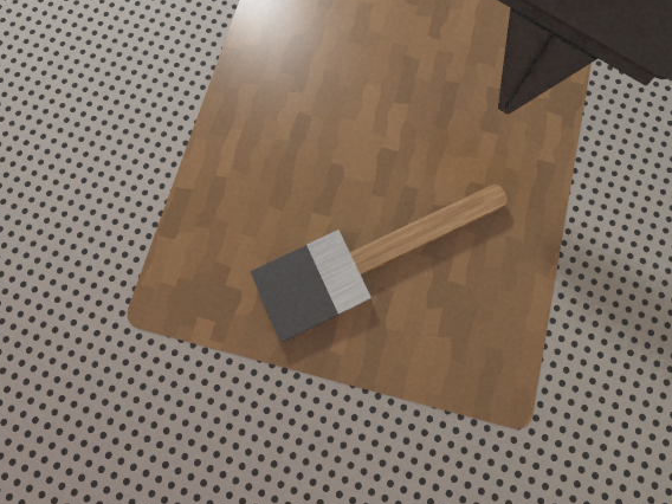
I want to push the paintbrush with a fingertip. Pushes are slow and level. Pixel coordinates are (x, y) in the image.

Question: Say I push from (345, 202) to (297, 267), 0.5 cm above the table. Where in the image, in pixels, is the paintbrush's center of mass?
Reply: (357, 263)

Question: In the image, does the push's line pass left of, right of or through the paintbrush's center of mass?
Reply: Left of it

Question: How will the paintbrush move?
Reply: It slides, and turns counterclockwise by about 10° (seen from above).
